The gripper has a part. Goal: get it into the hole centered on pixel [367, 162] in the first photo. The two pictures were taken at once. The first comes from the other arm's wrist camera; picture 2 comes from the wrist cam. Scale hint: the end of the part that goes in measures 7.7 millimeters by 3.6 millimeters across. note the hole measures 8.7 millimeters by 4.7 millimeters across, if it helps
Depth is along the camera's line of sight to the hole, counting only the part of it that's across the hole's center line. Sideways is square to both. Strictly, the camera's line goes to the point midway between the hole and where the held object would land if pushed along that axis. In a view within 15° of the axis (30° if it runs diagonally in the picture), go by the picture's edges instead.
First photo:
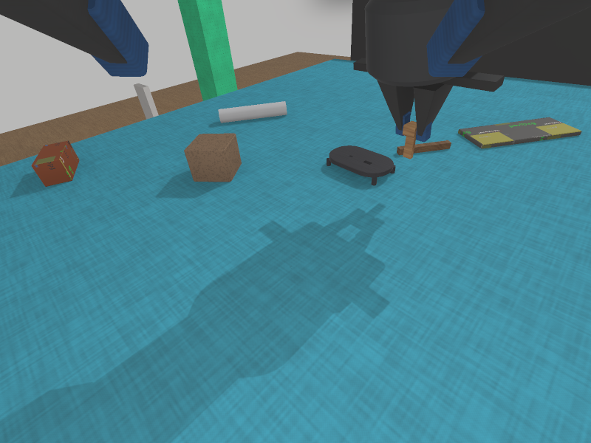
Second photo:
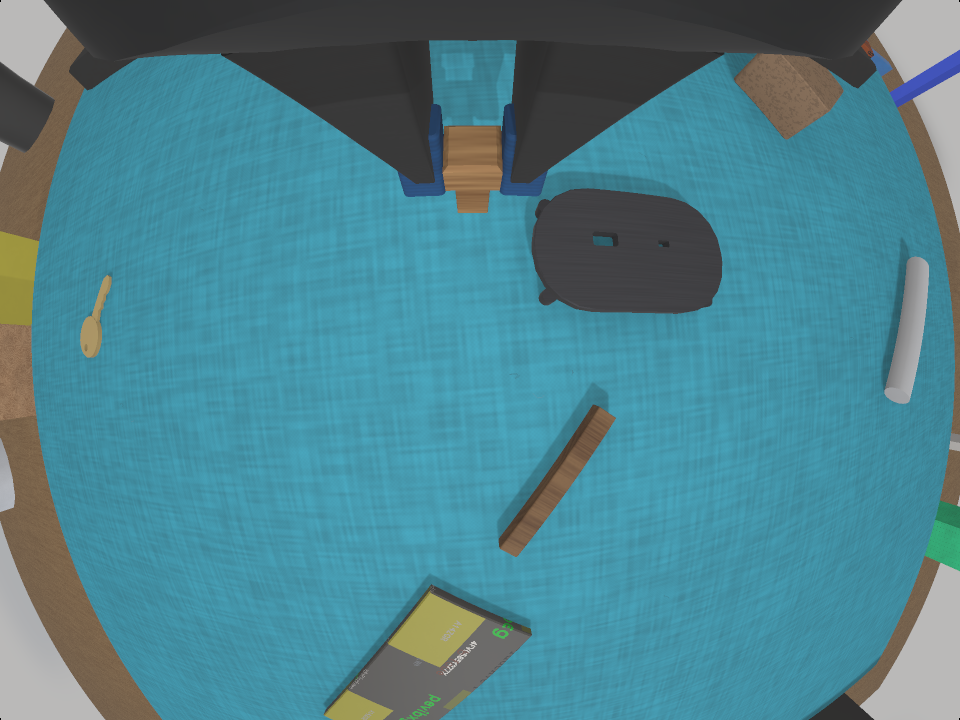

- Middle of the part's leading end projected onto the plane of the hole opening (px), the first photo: [404, 177]
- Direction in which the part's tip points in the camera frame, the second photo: [-0.02, -0.01, 1.00]
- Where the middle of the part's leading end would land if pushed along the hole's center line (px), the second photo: [472, 231]
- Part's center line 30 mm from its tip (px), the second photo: [472, 145]
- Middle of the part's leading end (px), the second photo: [472, 207]
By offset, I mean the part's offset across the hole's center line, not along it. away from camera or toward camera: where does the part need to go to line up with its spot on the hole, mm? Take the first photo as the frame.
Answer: away from camera, 23.7 mm
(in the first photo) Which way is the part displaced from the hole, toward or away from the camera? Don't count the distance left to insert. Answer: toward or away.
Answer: toward
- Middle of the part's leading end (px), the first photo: [407, 157]
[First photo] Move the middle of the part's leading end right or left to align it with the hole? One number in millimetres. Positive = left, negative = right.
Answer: 35.3
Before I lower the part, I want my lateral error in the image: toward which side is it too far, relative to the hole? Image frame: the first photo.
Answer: The right.
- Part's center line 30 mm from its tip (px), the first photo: [413, 123]
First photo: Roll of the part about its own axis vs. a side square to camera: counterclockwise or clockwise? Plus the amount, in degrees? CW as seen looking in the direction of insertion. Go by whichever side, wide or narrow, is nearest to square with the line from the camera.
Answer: Hard to tell from this view: somewhere between 61° clockwise and 10° clockwise. I'd look again from closer, or from another side.
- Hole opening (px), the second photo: [605, 238]
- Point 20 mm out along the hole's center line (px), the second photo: [629, 217]
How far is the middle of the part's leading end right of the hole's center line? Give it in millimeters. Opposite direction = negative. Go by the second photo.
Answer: -37.4
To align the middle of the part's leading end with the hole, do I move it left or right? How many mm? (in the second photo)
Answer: Right, 37.4 mm
